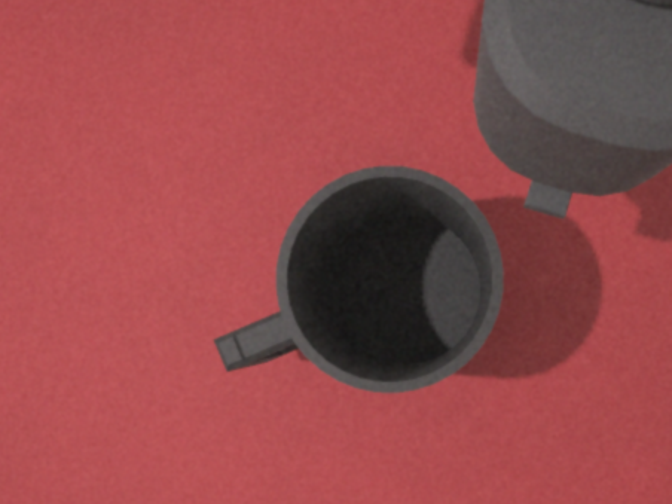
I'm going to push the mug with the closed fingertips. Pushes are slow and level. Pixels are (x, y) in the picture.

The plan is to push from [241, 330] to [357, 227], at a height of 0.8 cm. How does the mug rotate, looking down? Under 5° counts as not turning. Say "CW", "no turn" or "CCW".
CW
